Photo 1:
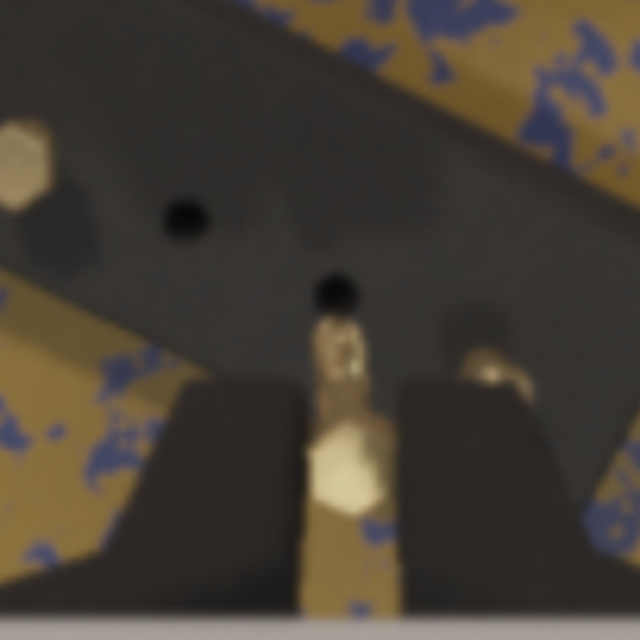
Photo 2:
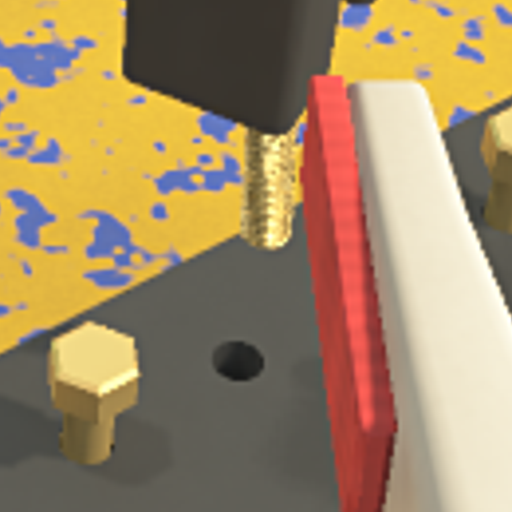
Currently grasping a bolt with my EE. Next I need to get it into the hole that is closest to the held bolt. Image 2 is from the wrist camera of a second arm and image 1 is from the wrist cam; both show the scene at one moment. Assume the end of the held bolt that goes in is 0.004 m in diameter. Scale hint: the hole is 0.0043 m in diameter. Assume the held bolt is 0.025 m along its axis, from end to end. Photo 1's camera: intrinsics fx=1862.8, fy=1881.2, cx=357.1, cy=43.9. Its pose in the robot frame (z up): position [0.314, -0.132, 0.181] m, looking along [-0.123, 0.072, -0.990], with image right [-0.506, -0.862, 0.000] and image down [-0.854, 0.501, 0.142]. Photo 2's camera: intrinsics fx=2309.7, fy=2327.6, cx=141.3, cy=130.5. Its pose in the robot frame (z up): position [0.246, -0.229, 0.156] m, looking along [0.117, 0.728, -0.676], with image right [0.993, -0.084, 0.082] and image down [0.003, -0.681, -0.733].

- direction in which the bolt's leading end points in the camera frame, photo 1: [-0.05, -0.20, 0.98]
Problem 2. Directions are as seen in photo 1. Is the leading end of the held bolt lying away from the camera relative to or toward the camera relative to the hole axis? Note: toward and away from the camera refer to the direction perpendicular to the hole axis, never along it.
toward
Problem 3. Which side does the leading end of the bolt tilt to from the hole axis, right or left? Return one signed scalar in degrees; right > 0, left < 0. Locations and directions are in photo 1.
-3
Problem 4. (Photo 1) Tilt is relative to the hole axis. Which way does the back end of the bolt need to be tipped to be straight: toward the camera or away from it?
The back end needs to be tipped toward the camera.
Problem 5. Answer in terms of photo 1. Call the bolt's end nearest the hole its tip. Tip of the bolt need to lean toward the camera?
No
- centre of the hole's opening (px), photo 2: (237, 360)
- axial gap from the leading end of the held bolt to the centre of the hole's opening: 15 mm
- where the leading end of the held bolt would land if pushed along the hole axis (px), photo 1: (339, 290)
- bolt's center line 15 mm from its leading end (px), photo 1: (345, 414)
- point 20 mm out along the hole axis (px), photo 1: (333, 366)
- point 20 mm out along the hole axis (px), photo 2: (267, 182)
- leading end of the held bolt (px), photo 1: (337, 341)
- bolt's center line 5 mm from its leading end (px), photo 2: (268, 184)
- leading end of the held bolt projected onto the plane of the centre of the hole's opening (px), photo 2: (243, 365)
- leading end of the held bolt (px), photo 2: (265, 231)
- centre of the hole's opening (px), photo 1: (336, 296)
